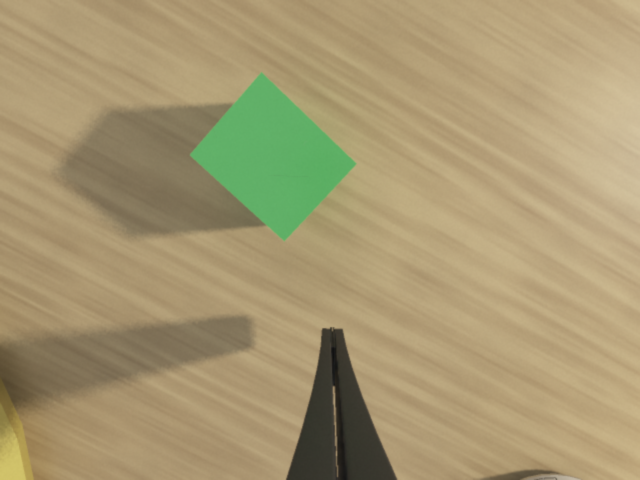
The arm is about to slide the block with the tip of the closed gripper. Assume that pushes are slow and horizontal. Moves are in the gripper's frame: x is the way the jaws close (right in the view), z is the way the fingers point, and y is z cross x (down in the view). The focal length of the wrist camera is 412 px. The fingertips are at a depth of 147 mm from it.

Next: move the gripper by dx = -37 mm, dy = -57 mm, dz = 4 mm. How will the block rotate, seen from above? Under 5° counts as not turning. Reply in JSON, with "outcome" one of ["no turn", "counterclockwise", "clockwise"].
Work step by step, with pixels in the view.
The push goes from [331, 345] to [225, 180].
In the view, it goes mostly up.
The center of mass is at [281, 161].
The push's line passes left of the center of mass.
Pushing up, left of the center of mass, turns it clockwise.
Answer: {"outcome": "clockwise"}
